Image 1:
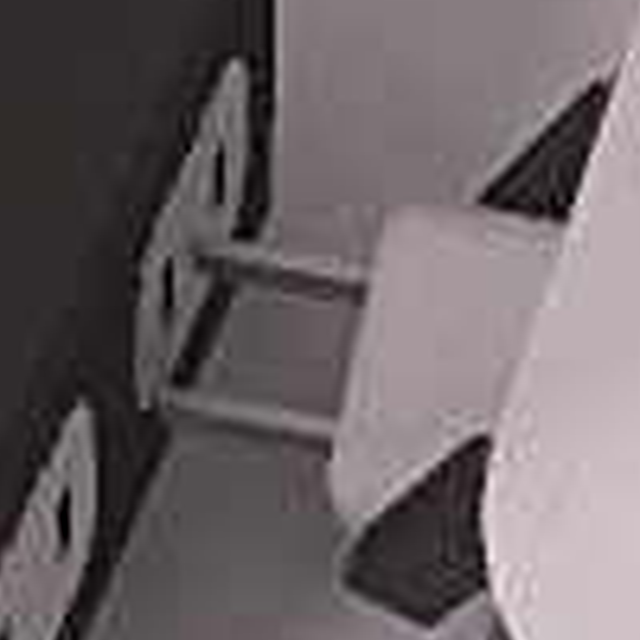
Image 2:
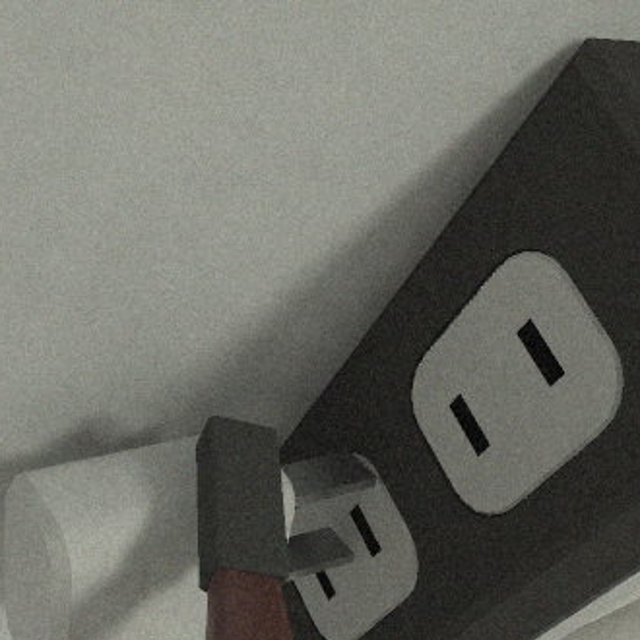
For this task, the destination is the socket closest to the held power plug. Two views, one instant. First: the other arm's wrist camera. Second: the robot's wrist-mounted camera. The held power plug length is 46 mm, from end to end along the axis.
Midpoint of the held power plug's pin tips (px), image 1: (173, 328)
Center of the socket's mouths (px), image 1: (194, 234)
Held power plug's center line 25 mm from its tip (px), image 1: (482, 387)
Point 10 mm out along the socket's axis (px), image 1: (315, 264)
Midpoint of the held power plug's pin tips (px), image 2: (352, 506)
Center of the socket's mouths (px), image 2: (342, 553)
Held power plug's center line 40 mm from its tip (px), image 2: (76, 579)
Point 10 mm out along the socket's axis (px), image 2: (283, 567)
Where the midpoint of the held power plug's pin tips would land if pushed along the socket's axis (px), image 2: (356, 506)
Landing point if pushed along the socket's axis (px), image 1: (166, 326)

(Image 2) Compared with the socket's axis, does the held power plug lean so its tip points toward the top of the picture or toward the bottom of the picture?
Up

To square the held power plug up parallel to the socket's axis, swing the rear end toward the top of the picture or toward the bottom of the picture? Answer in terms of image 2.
Up

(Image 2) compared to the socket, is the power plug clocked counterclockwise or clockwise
counterclockwise

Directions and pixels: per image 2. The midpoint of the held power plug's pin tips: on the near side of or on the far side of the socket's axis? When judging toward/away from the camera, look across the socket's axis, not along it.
Near side

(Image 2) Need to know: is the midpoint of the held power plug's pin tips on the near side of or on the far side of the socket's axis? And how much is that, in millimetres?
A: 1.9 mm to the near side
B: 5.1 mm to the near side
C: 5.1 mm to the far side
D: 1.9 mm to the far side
B

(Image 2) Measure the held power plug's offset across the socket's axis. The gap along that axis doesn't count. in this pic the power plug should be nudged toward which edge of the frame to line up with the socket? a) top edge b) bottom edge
b

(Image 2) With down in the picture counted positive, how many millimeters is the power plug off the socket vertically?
-5.9 mm

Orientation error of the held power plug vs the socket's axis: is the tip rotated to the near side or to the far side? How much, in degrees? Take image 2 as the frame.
Near side, 3 deg

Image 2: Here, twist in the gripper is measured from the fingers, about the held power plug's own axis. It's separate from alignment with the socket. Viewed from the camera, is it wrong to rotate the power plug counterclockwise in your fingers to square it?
Yes
